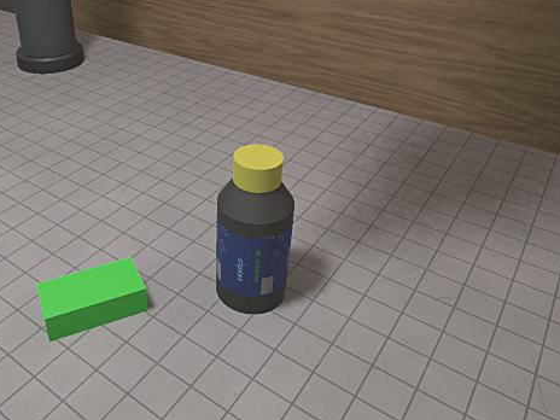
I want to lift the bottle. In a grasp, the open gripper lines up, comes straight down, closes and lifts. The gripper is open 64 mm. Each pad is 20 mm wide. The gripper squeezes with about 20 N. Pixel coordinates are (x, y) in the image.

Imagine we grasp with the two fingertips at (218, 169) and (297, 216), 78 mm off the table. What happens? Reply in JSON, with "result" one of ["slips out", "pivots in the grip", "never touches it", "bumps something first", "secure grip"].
{"result": "secure grip"}
